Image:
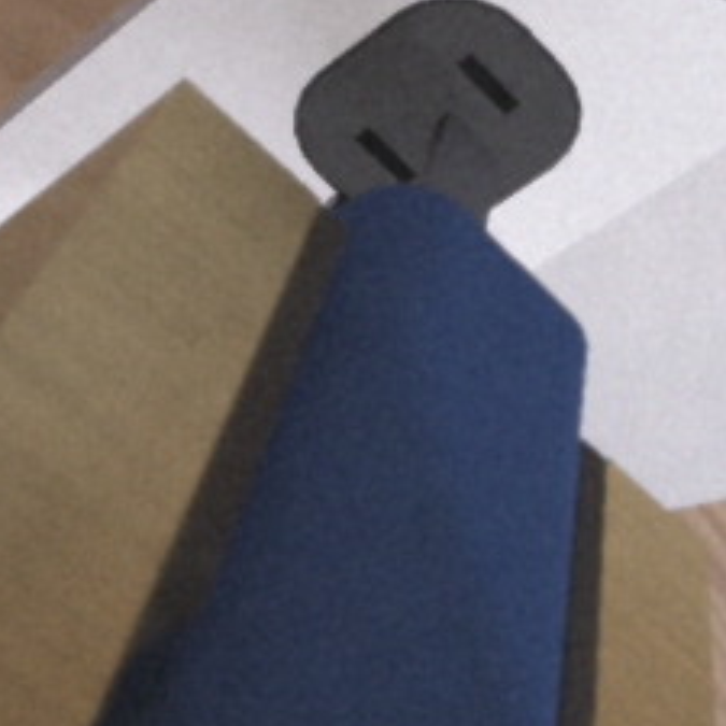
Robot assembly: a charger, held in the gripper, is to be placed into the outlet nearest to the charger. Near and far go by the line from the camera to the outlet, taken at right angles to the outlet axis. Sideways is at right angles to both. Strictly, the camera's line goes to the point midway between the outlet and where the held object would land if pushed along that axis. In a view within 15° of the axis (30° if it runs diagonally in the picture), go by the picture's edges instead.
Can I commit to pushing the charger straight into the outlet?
Yes. It's lined up and straight, so push it straight in.
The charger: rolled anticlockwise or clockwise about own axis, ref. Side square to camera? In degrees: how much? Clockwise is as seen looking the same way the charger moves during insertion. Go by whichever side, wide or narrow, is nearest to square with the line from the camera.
Clockwise, 30.8°
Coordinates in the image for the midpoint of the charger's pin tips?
(414, 177)
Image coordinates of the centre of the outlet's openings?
(436, 121)
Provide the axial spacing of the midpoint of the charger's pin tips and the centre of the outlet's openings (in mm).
8.4 mm
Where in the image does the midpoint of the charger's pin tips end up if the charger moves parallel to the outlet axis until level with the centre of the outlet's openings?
(435, 121)
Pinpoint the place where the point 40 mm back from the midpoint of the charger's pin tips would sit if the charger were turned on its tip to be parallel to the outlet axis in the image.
(234, 670)
